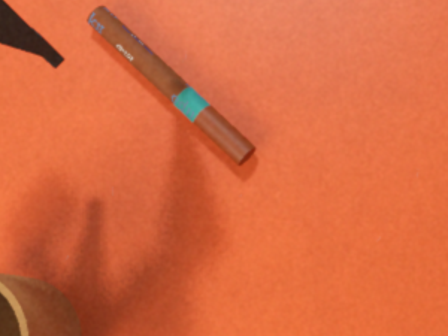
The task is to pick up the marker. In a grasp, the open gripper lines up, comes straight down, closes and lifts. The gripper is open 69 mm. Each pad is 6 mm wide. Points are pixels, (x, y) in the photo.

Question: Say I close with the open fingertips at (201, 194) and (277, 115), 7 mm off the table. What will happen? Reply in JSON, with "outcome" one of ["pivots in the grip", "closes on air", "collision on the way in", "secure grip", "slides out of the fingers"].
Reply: {"outcome": "secure grip"}
